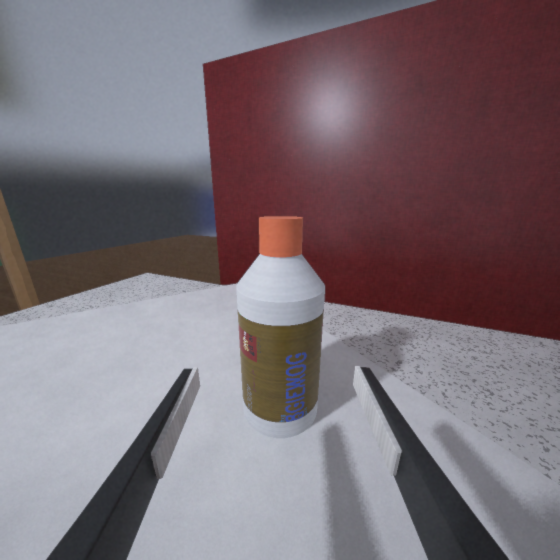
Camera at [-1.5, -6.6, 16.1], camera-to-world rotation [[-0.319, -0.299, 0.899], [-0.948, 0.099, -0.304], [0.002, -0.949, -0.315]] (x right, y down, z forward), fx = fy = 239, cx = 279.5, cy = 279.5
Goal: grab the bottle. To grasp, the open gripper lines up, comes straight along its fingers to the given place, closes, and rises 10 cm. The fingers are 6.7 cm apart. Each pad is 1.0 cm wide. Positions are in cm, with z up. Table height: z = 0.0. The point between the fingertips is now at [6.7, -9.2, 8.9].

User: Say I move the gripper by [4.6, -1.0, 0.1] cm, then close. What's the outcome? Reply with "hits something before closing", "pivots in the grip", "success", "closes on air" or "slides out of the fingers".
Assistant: slides out of the fingers
